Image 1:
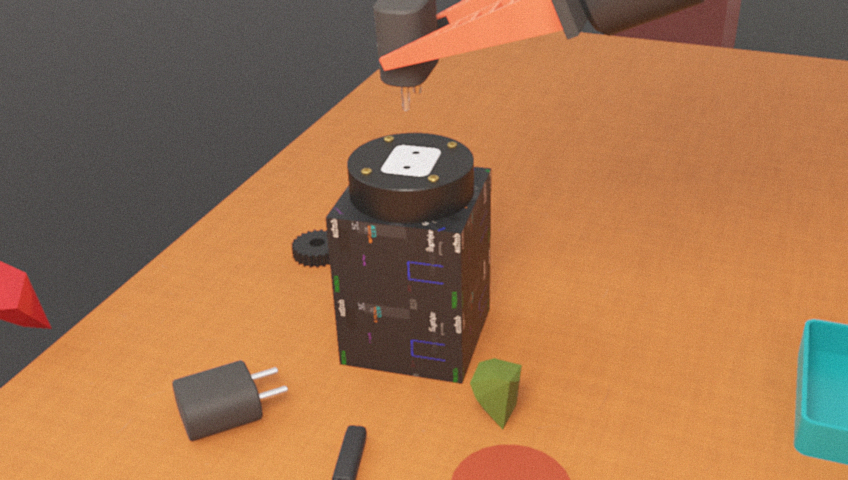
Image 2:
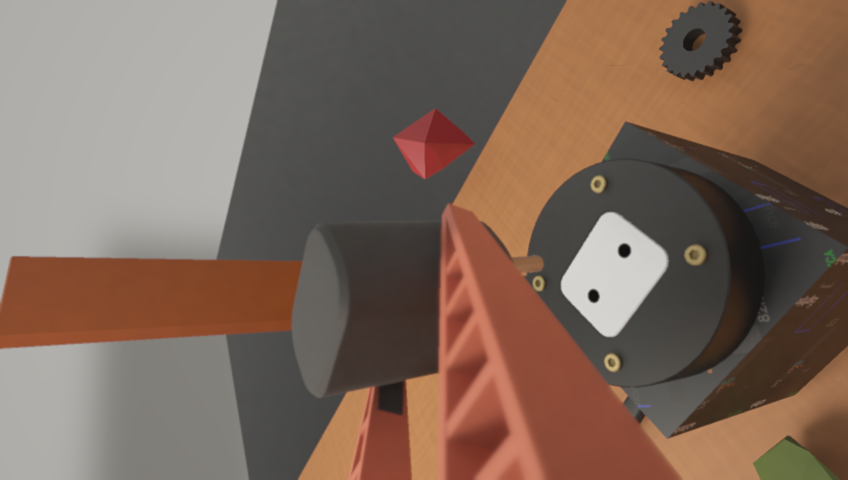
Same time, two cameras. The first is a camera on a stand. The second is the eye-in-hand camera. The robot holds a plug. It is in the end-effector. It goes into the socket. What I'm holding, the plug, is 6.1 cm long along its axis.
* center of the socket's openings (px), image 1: (411, 160)
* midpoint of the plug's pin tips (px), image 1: (412, 100)
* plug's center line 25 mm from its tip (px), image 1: (409, 59)
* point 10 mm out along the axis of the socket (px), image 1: (410, 144)
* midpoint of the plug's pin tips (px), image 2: (524, 288)
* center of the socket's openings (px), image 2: (608, 273)
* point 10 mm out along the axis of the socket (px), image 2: (589, 273)
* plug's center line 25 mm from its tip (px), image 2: (450, 297)
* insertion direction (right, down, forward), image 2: [0.83, 0.04, 0.56]
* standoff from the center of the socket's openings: 39 mm
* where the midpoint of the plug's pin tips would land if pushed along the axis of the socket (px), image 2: (609, 287)
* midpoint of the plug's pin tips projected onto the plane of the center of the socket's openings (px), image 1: (414, 163)

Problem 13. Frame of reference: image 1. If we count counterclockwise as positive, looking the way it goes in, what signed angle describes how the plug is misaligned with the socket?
-3.3°

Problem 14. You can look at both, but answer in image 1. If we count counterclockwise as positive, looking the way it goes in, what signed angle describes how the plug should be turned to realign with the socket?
3.3°

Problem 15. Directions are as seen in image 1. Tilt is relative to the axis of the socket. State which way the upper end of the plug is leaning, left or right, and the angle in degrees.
Left, 1.7 degrees

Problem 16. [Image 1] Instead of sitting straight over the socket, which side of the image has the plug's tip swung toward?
Right

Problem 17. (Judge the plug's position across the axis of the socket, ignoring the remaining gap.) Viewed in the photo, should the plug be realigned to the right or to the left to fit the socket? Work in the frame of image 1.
Left

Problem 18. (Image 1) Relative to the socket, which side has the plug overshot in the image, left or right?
Right

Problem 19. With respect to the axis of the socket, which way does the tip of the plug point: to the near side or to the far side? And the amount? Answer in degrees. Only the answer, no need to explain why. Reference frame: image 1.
5.3 degrees to the far side

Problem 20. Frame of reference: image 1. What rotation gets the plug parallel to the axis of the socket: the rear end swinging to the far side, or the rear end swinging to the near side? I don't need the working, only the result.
far side

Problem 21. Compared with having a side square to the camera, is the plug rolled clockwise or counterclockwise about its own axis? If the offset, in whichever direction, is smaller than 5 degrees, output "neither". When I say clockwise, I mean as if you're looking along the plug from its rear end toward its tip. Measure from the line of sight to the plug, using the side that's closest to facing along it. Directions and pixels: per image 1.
clockwise

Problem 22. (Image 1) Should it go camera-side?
No.
